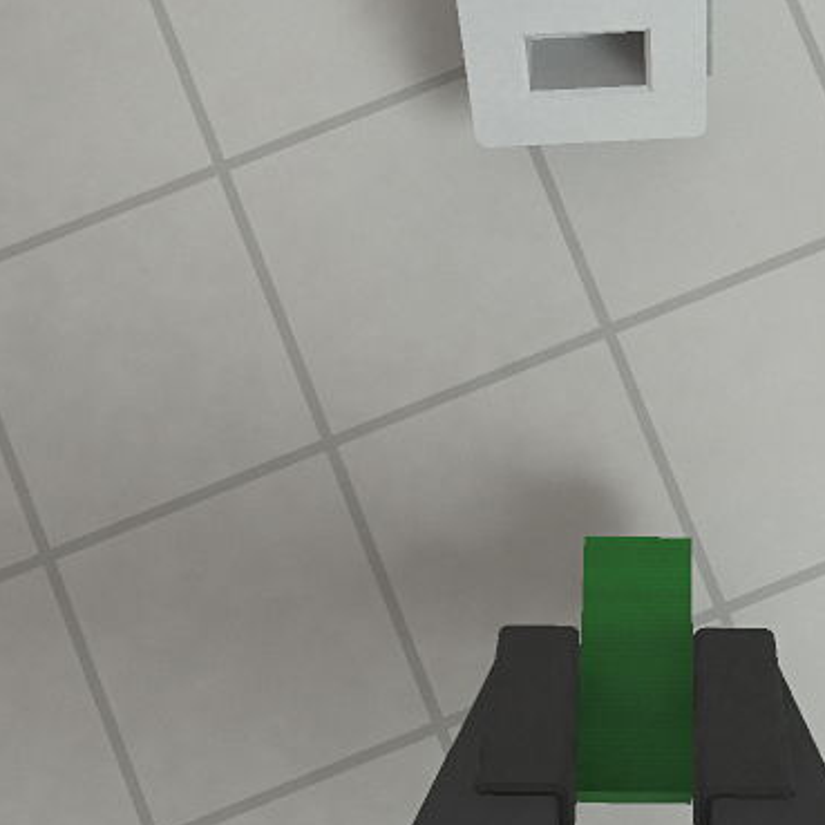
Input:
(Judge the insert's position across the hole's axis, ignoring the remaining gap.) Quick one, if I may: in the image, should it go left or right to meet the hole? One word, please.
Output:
left
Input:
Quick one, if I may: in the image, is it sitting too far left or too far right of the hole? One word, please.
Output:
right
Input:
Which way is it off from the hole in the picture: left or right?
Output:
Right
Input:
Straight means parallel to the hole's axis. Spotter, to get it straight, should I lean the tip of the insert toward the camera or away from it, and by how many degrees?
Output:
Away from the camera, 18°
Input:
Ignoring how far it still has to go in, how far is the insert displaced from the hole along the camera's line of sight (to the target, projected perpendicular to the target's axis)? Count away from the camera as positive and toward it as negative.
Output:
+39.2 mm
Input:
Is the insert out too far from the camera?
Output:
Yes
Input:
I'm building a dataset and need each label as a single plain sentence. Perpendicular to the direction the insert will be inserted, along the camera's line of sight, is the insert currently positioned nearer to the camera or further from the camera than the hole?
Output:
It is positioned further from the camera.
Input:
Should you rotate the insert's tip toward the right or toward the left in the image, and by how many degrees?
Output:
Toward the left, 3°
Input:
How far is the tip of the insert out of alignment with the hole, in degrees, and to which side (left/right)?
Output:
3 degrees, right
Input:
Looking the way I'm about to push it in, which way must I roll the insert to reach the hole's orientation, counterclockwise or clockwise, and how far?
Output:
Counterclockwise, 2°.
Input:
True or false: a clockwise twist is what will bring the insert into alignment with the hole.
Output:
False
